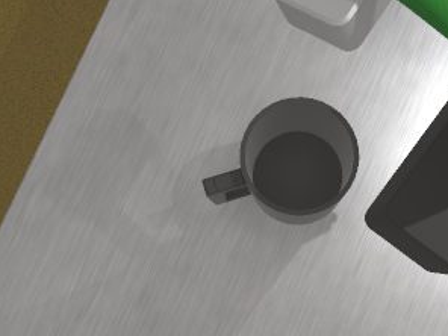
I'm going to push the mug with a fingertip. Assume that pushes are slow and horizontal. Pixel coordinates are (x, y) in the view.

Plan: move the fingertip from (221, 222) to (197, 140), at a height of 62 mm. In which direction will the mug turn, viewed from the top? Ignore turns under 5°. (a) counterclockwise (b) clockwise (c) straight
b
